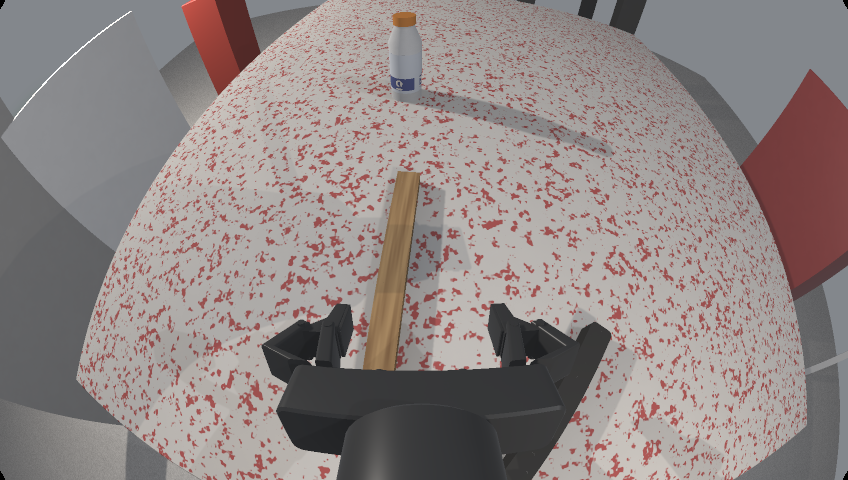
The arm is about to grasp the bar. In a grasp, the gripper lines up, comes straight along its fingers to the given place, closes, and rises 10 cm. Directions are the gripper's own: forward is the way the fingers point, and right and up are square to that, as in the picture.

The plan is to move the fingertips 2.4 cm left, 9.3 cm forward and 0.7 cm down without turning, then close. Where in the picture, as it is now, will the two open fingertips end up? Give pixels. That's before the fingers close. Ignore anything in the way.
(347, 264) and (439, 264)

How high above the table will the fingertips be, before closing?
1.3 cm

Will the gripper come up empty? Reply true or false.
false
